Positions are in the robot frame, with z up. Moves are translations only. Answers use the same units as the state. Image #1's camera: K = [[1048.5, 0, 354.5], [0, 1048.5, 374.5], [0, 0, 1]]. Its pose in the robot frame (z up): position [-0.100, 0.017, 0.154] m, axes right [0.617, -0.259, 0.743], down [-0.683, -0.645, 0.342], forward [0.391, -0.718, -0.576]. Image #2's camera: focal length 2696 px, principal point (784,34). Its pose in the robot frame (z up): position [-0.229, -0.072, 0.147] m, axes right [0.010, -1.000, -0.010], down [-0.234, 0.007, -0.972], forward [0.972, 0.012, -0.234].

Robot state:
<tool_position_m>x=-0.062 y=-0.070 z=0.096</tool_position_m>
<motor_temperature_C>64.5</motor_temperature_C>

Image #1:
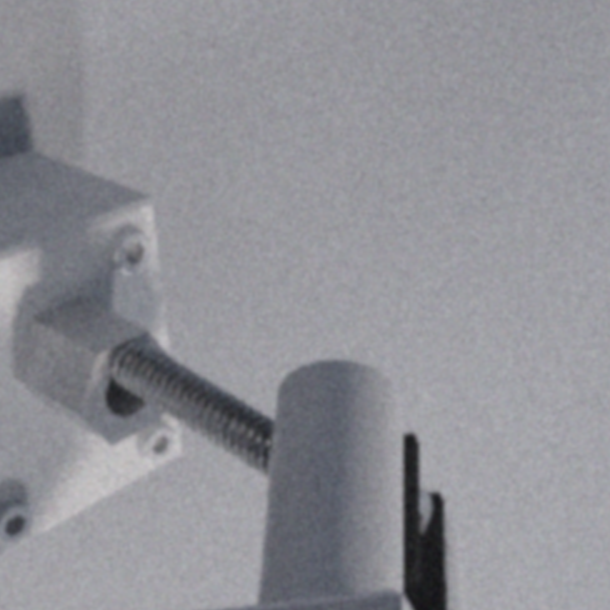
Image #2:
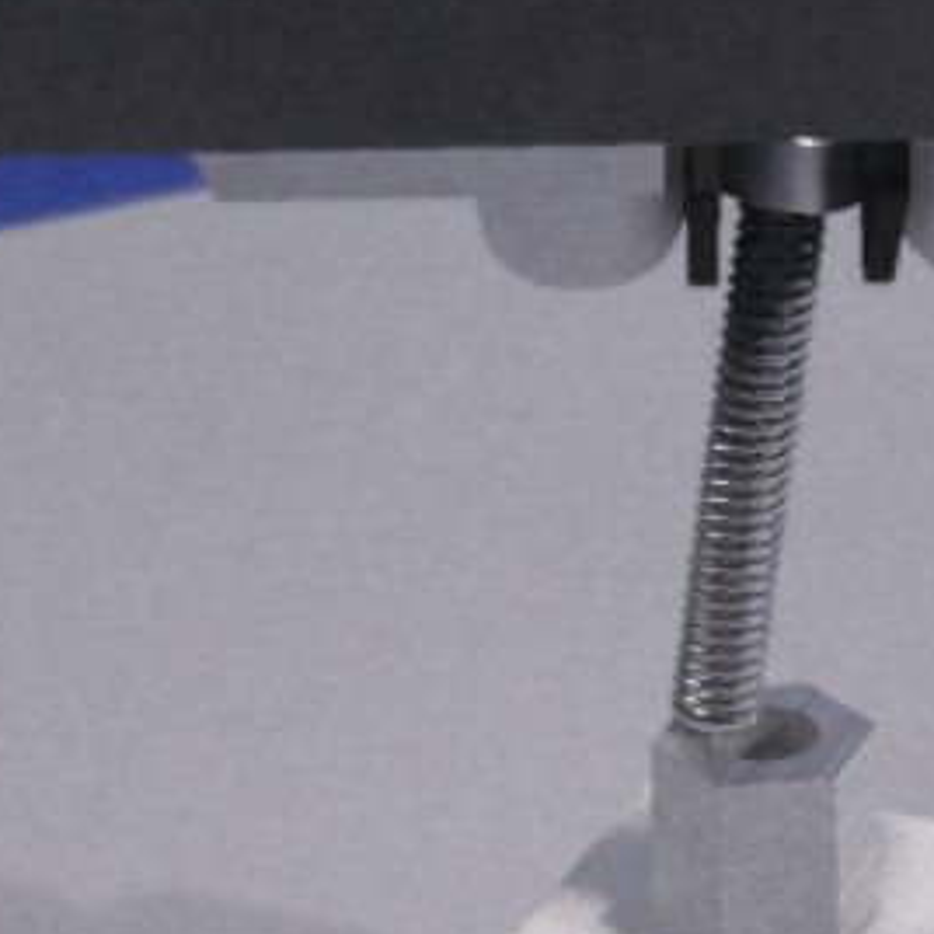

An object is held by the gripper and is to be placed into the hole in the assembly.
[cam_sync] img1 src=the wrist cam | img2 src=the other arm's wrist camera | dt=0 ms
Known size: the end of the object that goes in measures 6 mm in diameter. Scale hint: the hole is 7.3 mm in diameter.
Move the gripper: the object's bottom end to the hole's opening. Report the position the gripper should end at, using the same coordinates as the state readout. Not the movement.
x=-0.064 y=-0.073 z=0.095
